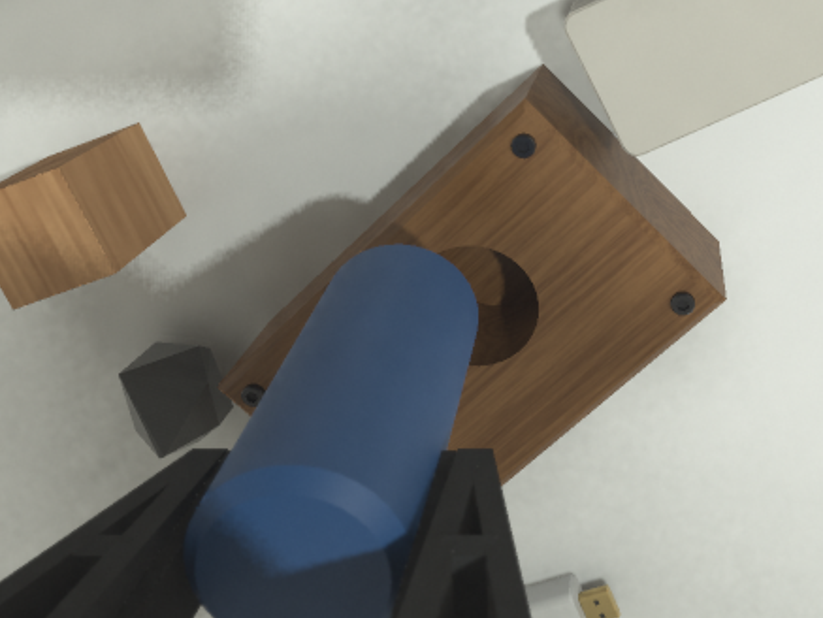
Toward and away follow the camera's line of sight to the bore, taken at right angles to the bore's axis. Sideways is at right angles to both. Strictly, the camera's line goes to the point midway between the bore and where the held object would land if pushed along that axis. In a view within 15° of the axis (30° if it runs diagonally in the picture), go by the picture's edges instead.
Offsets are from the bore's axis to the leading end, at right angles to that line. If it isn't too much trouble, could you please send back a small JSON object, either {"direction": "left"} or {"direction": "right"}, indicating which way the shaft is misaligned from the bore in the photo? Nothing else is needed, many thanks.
{"direction": "left"}

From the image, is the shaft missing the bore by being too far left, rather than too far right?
Yes

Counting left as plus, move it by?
-10 mm

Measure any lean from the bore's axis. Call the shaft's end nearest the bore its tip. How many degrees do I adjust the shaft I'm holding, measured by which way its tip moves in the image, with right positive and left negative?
3°

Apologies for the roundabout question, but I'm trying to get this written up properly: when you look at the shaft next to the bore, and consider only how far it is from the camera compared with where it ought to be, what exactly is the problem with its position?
It's too close to the camera

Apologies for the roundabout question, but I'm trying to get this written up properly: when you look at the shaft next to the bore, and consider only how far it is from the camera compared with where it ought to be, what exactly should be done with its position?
Move it farther from the camera
